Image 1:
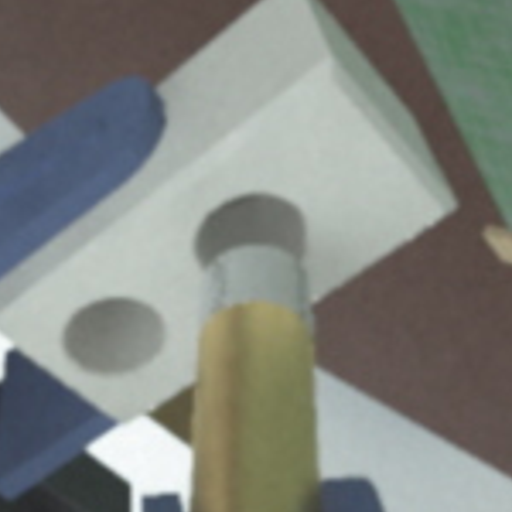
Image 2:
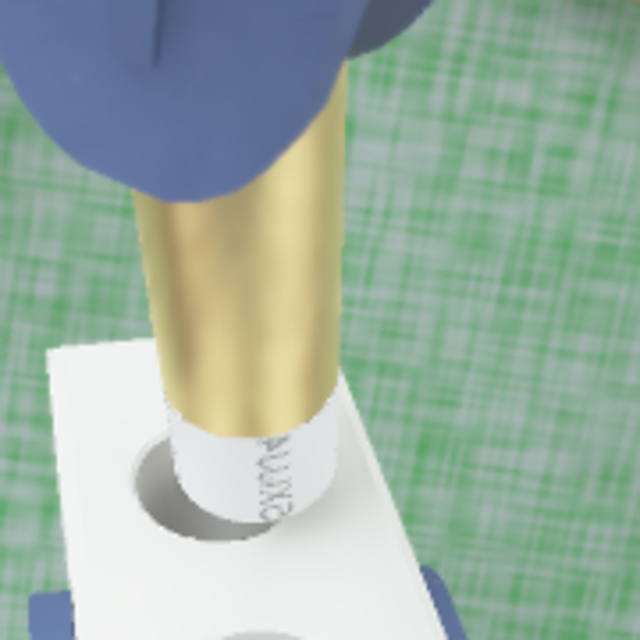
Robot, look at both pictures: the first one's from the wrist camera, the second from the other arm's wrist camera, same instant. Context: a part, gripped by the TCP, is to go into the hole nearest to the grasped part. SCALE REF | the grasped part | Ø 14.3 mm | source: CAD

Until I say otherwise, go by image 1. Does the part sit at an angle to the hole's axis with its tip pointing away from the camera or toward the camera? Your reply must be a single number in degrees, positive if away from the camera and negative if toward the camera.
3
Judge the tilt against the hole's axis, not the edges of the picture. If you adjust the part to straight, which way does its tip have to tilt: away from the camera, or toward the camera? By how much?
Toward the camera, 3 degrees
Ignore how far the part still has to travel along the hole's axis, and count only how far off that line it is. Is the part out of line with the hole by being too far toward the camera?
No
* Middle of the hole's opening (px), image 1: [252, 241]
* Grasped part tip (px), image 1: [255, 287]
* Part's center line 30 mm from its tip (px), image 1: [254, 449]
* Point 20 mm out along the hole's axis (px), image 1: [278, 340]
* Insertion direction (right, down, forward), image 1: [-0.05, -0.69, 0.72]
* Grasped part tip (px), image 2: [254, 458]
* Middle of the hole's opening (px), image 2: [214, 478]
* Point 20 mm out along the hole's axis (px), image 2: [222, 308]
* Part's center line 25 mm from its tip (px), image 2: [241, 250]
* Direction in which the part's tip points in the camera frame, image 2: [0.17, 0.62, 0.77]
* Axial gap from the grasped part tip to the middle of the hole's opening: 0.0048 m
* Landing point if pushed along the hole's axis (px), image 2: [251, 495]
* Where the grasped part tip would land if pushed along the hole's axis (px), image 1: [249, 264]
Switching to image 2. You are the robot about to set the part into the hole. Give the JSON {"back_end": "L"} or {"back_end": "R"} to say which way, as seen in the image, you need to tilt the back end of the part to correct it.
{"back_end": "R"}
